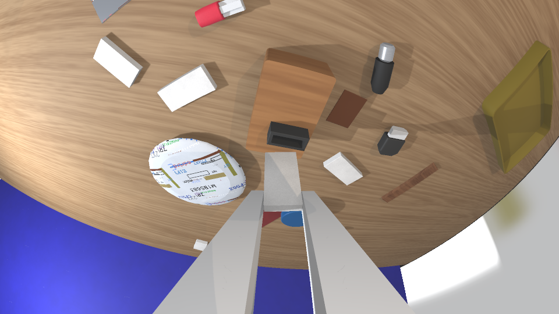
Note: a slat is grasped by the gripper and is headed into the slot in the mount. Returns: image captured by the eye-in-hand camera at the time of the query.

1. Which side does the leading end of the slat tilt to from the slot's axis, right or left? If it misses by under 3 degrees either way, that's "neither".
neither

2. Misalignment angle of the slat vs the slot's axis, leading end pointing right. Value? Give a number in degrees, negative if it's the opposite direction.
-1

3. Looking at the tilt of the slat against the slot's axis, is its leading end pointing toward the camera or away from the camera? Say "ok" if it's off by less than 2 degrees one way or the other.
away

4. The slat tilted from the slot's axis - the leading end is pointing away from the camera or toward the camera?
away

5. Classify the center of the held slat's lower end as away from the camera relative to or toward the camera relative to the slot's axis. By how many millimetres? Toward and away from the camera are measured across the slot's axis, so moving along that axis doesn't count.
away, 10.8 mm

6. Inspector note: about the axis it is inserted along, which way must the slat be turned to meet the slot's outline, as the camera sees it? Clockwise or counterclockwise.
clockwise

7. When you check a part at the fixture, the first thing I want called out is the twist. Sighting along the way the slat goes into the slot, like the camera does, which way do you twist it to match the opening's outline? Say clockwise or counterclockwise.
clockwise
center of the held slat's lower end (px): (280, 155)
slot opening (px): (288, 141)
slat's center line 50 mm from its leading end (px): (283, 208)
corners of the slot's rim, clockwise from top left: (273, 134), (305, 141), (302, 148), (270, 142)
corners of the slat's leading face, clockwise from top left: (265, 152), (295, 151), (295, 158), (265, 158)
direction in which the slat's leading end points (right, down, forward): [-0.03, -0.64, 0.76]
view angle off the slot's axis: 41 degrees
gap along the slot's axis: 3.0 mm
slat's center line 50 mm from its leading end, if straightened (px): (281, 212)
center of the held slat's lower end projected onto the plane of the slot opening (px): (280, 152)
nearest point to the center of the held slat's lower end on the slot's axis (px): (288, 144)
